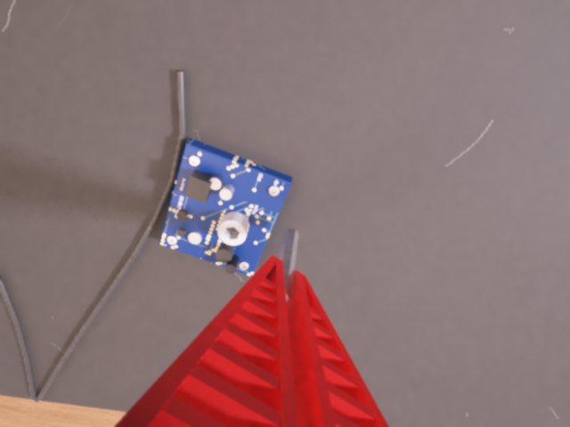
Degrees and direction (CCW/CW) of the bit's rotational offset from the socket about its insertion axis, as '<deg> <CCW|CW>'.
14 CW
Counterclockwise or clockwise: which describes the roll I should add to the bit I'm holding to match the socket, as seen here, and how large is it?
Counterclockwise, 14°.
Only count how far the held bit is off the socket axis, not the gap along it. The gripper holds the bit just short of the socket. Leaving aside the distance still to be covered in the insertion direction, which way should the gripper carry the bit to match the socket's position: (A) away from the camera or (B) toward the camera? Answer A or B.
A
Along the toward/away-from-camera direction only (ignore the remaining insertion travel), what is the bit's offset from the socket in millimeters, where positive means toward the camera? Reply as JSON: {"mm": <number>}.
{"mm": 8.2}
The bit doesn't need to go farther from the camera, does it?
Yes, it does.
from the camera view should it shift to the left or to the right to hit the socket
to the left
